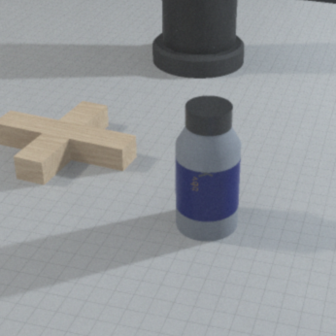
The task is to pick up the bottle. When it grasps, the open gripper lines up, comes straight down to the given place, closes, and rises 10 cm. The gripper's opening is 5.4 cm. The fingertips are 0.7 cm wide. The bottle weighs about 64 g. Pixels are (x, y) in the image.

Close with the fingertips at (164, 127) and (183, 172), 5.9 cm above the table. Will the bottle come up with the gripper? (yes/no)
no
